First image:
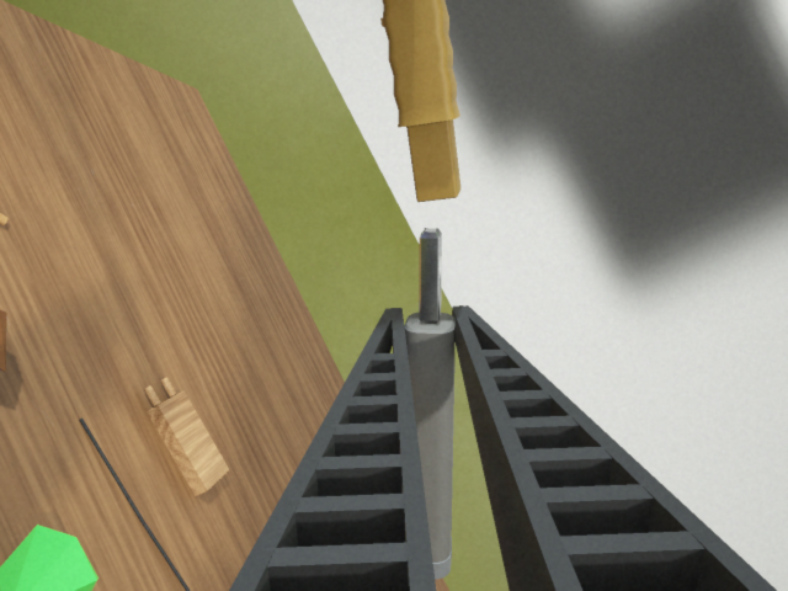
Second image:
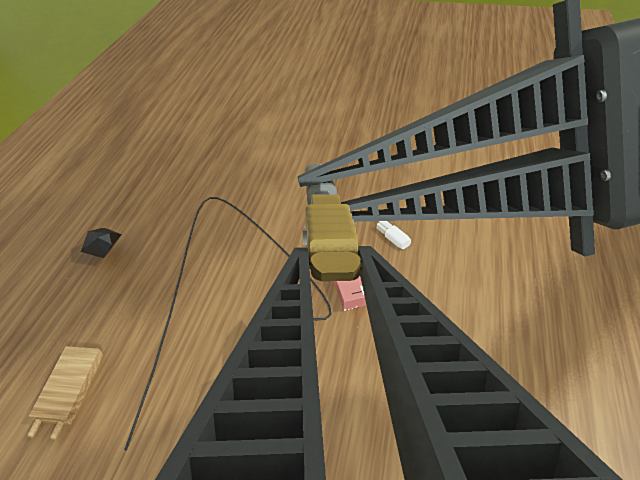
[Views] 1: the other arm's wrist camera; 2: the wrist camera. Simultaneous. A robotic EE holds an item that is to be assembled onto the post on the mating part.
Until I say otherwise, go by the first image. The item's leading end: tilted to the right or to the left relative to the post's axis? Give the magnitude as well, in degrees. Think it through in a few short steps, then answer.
Leading end at [439, 196]
30 mm back along its center line: [421, 51]
If it were straight, that would be at [441, 49]
The difference has a component of 20.0 px to the left
At about 4.9 px/mm, that's 20.0 / 4.9 = 4.1 mm
Its back end leans asin(4.1 / 30) = 8° that way, so its leading end points to the right
So: right, 8°

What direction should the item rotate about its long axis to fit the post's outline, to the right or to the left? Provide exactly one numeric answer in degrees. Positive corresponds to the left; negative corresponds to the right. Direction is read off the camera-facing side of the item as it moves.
-2
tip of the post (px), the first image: [430, 229]
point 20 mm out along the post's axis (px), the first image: [431, 137]
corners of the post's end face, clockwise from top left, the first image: [424, 227], [439, 227], [437, 232], [422, 232]
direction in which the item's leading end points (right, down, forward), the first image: [0.15, 0.94, 0.29]
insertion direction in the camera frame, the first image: [0.01, 0.95, 0.31]
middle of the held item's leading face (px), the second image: [325, 205]
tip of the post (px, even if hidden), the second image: [324, 206]
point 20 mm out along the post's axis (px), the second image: [326, 217]
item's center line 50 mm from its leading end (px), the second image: [334, 262]
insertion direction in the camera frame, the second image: [-0.04, -0.27, 0.96]
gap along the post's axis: 7.6 mm
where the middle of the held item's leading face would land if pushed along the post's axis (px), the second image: [324, 201]
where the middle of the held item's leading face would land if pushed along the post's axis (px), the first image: [439, 230]
